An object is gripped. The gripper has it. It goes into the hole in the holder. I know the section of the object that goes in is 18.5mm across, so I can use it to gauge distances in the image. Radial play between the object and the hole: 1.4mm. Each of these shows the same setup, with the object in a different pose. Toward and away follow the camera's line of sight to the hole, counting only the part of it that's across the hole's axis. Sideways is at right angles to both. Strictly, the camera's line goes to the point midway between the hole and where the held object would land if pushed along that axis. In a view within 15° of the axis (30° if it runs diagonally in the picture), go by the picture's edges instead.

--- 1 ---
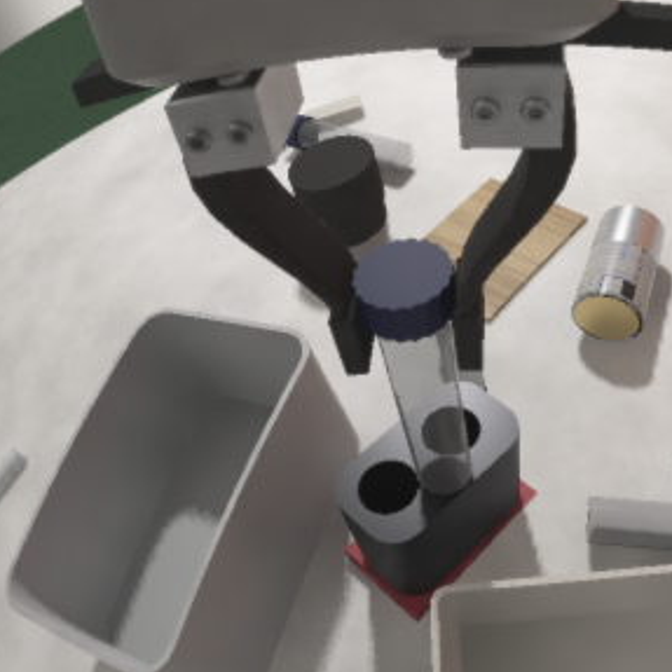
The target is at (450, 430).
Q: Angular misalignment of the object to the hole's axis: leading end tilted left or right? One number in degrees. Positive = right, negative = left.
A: 1
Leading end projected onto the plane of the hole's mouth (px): (445, 473)

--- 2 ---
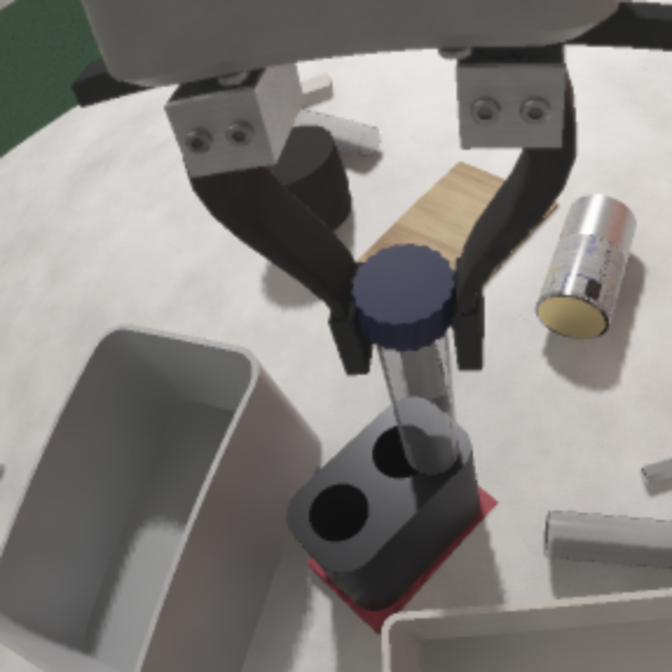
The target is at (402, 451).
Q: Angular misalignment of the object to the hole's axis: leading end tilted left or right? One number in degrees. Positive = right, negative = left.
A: -1
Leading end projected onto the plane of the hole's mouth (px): (432, 452)

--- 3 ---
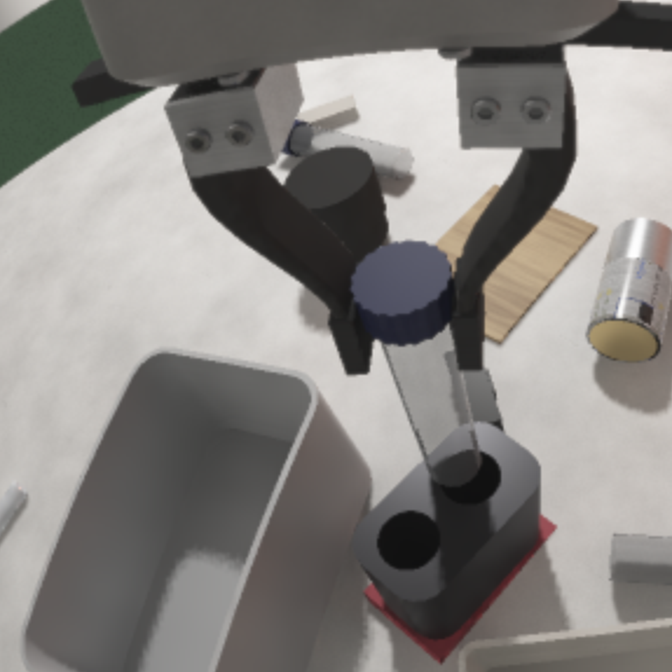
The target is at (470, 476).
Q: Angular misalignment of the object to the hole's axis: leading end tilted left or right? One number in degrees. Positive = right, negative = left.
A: 3
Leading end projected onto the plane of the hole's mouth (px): (455, 467)

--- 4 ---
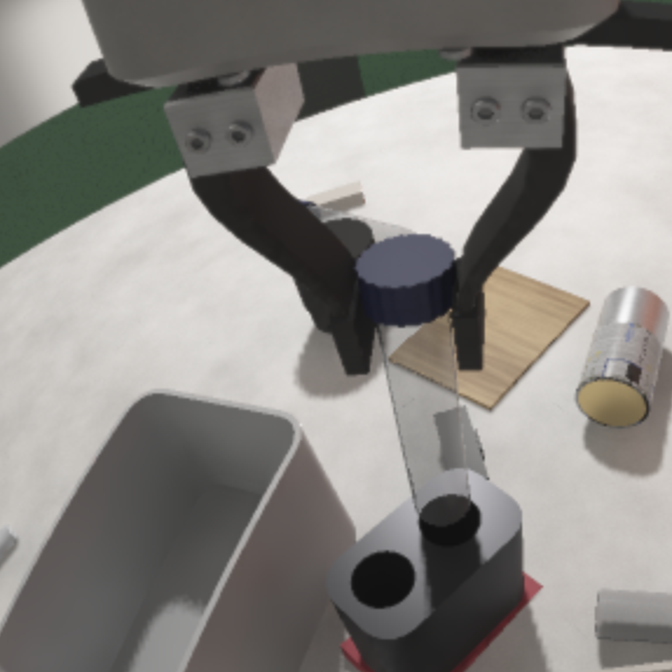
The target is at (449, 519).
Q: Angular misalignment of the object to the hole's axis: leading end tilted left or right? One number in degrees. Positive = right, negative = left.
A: 0
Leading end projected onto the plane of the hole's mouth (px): (444, 515)

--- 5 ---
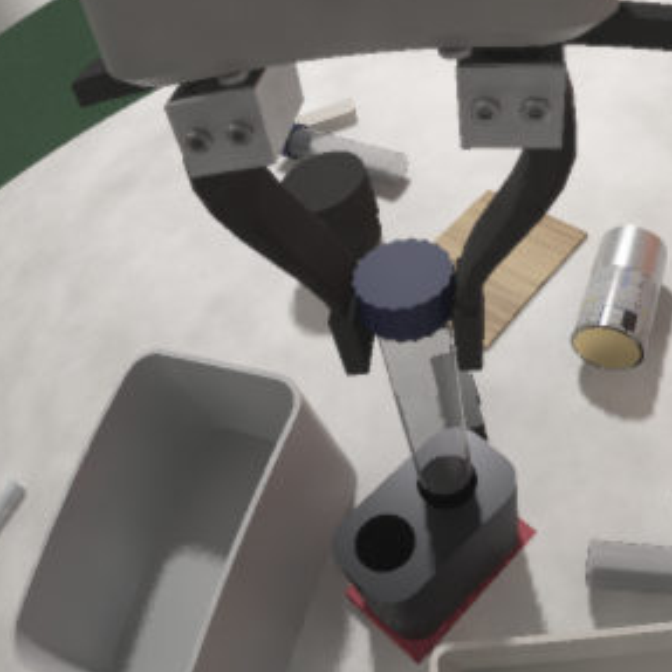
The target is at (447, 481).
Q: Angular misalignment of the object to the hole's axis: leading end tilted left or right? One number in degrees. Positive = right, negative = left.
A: 0
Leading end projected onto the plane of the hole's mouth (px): (447, 481)

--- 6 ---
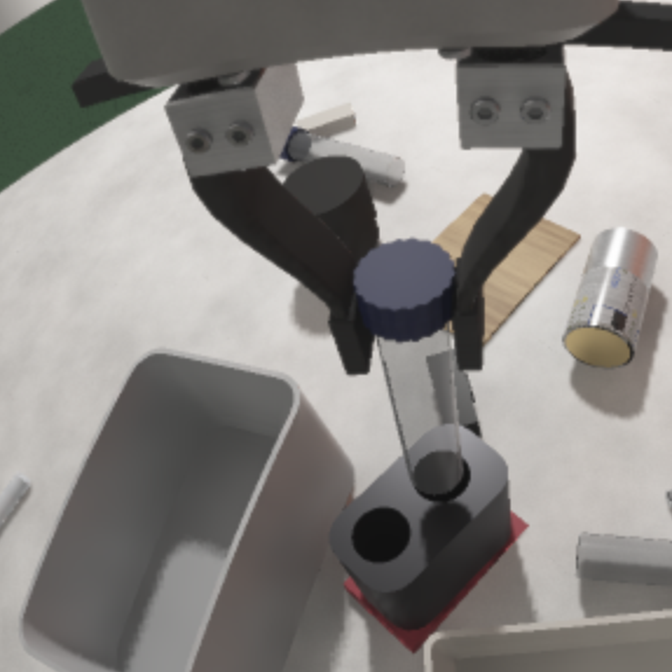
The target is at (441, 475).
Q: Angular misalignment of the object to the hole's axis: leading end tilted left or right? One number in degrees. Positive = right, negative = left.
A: -2
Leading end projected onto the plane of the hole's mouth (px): (440, 490)
